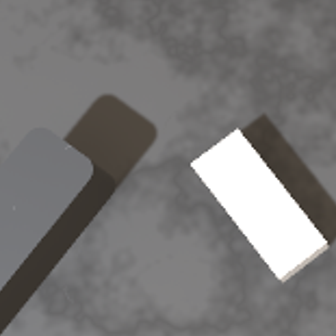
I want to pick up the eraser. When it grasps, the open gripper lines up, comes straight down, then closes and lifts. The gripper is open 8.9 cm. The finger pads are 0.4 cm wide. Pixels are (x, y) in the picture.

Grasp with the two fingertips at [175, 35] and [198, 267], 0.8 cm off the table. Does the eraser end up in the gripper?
No
